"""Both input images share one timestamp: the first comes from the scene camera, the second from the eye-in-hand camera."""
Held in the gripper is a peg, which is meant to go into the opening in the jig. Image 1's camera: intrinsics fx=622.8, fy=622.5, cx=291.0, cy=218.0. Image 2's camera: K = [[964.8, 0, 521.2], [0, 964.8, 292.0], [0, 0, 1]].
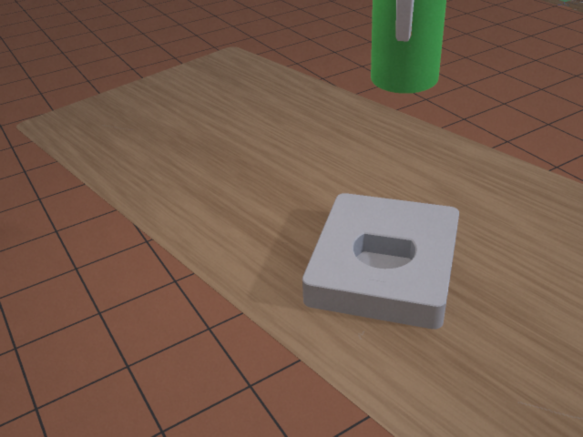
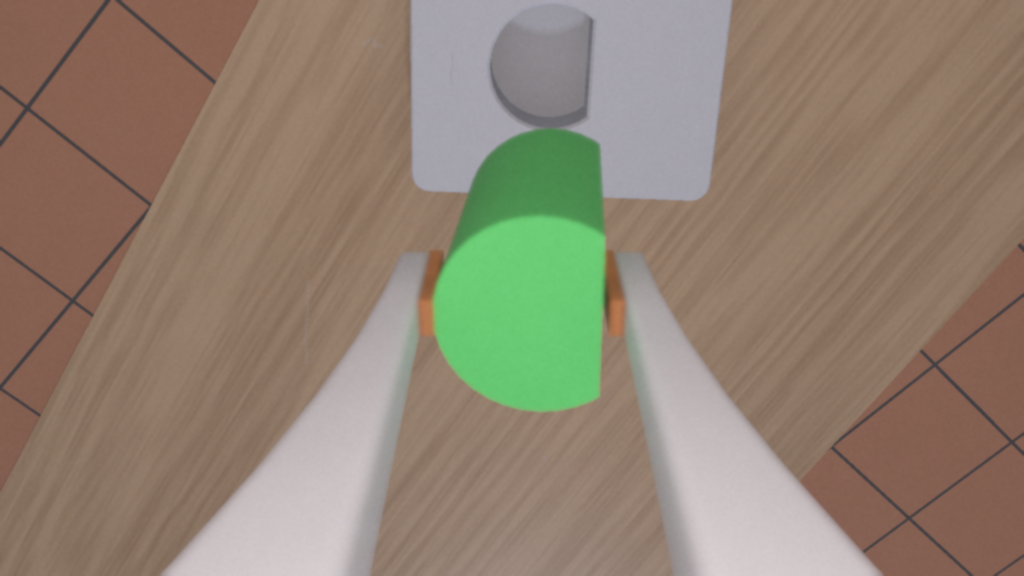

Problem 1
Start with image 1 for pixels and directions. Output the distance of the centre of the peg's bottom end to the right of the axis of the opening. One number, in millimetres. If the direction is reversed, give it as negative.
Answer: 4.6
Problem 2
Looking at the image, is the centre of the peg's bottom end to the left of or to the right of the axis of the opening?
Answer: right
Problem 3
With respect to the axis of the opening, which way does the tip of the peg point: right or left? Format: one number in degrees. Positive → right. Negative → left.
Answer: 0
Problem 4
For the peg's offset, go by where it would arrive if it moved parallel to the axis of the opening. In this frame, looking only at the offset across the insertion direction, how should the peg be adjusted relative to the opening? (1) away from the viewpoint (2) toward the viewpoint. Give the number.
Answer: 1
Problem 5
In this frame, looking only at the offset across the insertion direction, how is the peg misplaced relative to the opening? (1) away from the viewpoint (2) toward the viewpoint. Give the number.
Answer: 2
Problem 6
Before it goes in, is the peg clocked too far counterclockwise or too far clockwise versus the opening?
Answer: counterclockwise
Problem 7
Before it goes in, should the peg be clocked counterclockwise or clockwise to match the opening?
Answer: clockwise
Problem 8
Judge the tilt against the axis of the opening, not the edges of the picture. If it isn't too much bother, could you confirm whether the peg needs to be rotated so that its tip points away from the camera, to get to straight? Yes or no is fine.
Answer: No
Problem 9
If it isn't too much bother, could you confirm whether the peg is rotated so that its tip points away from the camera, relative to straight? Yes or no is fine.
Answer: Yes
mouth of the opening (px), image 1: (384, 247)
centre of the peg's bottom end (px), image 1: (404, 76)
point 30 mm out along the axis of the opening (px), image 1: (386, 197)
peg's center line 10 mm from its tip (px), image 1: (405, 53)
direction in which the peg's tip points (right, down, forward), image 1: [0.06, 0.76, 0.64]
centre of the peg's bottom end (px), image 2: (550, 209)
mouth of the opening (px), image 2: (551, 68)
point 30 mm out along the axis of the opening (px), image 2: (556, 95)
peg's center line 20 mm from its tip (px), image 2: (546, 256)
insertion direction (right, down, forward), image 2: [-0.01, -0.41, 0.91]
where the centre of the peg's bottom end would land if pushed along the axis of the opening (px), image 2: (538, 88)
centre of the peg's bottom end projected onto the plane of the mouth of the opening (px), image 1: (393, 252)
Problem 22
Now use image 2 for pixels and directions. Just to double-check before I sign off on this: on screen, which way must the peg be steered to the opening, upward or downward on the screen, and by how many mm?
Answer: Upward, 4.9 mm
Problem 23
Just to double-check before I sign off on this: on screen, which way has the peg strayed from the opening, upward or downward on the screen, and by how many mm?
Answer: Downward, 4.9 mm
